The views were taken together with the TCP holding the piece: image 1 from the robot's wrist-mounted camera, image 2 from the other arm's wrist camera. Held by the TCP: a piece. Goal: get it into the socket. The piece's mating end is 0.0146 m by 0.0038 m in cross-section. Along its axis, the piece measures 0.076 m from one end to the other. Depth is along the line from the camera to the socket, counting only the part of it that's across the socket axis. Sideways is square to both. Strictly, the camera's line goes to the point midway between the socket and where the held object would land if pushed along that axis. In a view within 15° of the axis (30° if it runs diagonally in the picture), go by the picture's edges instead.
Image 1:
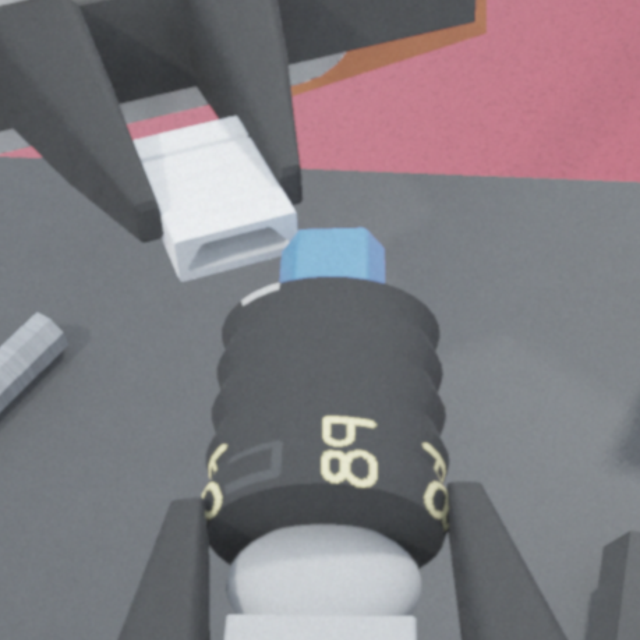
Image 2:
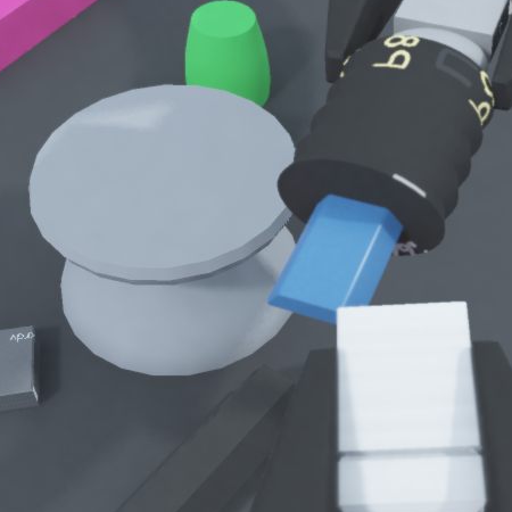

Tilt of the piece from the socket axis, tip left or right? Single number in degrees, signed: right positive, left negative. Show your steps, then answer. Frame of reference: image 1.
Tip at (332, 239)
50 mm back along its center line: (324, 526)
If it were straight, that would be at (492, 494)
The difference has a component of 161.3 px left
At about 9.13 px/mm, that's 161.3 / 9.13 = 17.7 mm
Its back end leans asin(17.7 / 50) = 21° that way, so its tip points right
Answer: 21

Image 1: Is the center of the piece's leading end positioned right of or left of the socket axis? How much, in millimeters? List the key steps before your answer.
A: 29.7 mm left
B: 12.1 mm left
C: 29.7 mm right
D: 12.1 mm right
Tip at (332, 239), socket at (237, 247)
Gap along the axis ≈ 2.7 mm
Pushed straight in, it lands at (325, 228)
Its miss has a component of 85.6 px right
Scale that way ≈ 7.05 px/mm
Offset = 85.6 / 7.05 = 12.1 mm
Answer: D
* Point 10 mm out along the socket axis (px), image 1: (259, 289)
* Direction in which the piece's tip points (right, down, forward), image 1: [0.06, -0.71, 0.70]
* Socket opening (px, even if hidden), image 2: (402, 318)
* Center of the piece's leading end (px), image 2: (309, 310)
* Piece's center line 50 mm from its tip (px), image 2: (419, 86)
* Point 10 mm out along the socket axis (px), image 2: (399, 261)
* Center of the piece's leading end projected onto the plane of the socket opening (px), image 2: (309, 326)

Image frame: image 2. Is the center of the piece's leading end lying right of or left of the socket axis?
Left
